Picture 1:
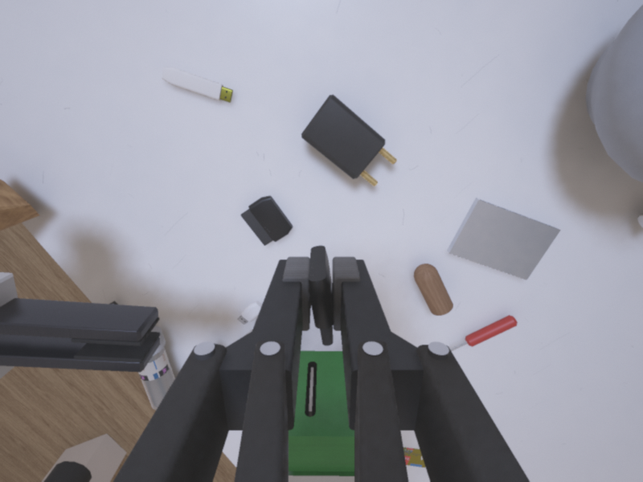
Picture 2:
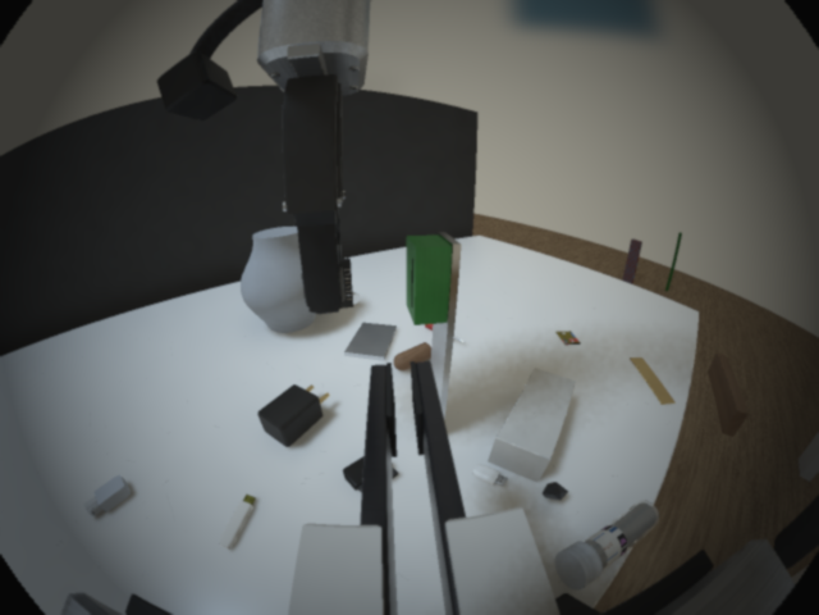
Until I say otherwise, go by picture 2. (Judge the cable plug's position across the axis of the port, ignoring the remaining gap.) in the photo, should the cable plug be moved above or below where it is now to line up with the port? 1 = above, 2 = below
2
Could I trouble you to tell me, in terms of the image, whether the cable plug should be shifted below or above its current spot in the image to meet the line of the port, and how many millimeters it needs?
Below, 2.4 mm
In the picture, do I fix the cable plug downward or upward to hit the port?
Fix it downward in the picture.
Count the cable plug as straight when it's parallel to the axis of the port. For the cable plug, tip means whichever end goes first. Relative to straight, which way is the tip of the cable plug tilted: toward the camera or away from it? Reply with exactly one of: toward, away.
away
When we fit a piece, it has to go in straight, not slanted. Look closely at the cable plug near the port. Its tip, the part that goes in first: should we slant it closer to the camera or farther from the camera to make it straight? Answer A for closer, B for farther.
A
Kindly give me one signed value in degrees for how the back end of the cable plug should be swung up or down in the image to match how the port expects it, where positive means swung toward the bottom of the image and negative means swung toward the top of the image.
-3°
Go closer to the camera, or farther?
Closer.
